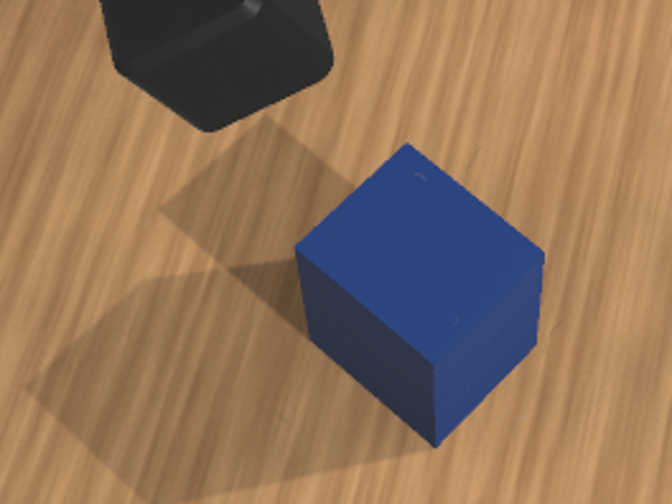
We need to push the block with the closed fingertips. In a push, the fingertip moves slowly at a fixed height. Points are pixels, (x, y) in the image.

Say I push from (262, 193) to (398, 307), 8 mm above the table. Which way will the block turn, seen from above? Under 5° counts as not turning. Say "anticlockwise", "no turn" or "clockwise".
no turn
